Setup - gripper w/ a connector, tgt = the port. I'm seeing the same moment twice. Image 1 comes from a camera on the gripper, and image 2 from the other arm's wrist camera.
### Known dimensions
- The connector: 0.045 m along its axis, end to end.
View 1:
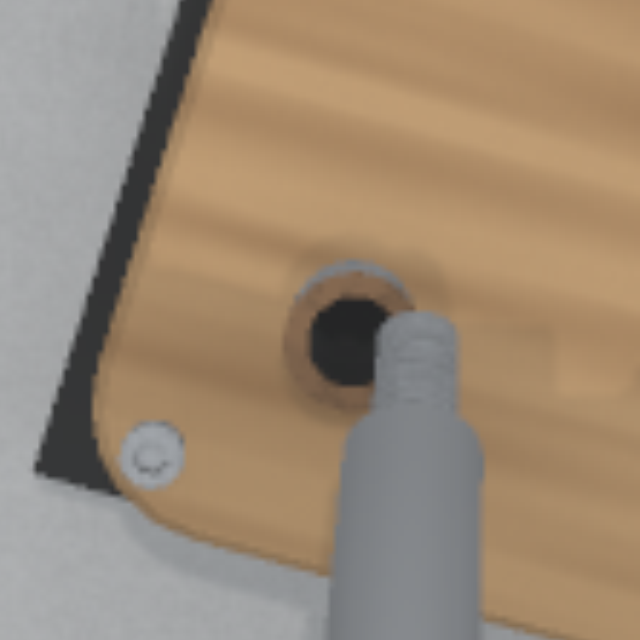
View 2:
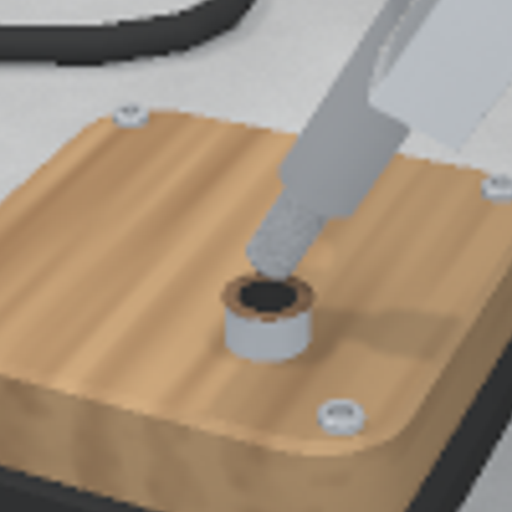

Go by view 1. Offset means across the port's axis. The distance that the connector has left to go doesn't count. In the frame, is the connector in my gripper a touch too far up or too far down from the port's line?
up
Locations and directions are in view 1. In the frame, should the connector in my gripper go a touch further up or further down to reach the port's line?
down
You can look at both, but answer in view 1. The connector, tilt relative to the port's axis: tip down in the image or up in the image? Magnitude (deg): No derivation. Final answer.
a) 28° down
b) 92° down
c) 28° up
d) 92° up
c
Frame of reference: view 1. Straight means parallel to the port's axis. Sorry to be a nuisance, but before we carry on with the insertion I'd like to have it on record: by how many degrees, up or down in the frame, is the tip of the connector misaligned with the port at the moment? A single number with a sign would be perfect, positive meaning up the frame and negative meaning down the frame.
+28°
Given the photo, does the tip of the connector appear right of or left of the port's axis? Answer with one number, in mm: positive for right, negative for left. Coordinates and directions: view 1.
4.4
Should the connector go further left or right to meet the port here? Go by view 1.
left
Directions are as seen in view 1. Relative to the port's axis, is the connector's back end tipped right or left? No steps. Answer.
Left
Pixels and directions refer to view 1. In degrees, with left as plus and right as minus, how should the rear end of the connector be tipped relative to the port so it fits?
-4°
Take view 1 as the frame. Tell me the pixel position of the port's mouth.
(353, 341)
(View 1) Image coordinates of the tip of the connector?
(418, 333)
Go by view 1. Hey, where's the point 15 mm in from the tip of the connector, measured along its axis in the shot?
(410, 504)
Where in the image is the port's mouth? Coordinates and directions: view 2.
(267, 296)
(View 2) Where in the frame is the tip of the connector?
(265, 264)
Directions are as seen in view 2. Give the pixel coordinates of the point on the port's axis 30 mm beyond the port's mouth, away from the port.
(273, 19)
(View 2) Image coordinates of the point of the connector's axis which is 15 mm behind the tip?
(337, 157)
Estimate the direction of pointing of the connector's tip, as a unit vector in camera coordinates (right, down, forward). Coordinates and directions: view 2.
[-0.39, 0.62, 0.68]
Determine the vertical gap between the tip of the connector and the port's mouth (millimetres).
1.0
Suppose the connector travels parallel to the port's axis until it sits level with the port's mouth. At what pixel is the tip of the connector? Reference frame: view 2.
(265, 273)
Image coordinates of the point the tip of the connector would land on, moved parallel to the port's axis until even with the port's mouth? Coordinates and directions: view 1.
(418, 329)
